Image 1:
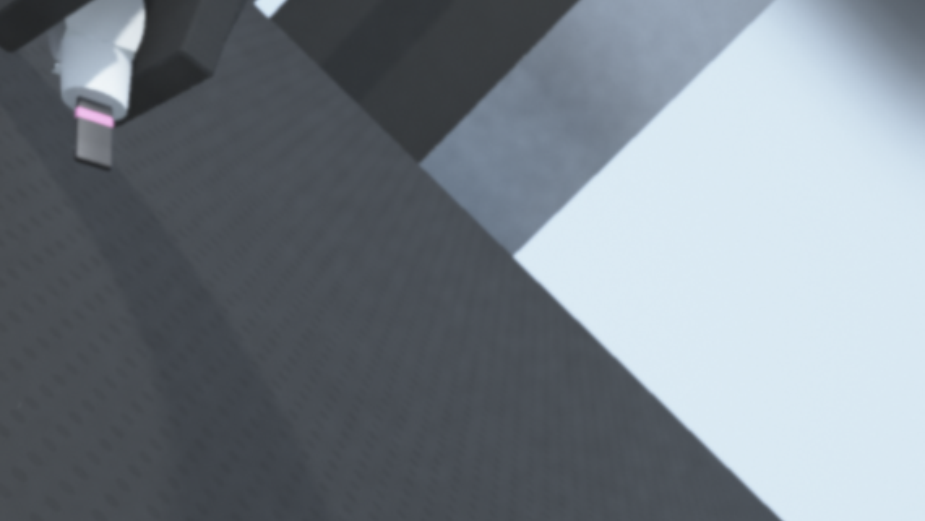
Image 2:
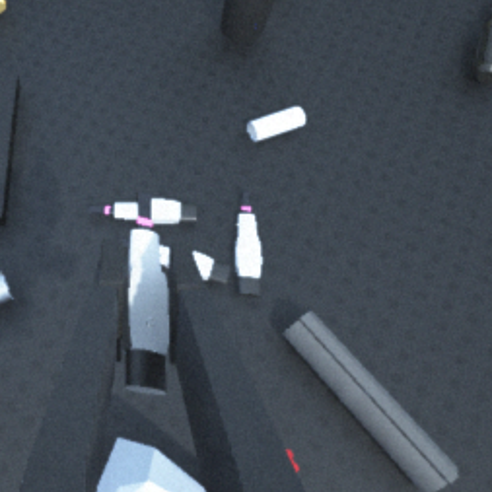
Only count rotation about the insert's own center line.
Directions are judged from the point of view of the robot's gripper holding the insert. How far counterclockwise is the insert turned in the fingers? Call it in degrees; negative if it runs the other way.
-20
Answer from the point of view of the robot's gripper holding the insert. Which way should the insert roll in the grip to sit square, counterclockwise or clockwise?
counterclockwise
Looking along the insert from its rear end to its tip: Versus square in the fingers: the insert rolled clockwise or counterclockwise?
clockwise
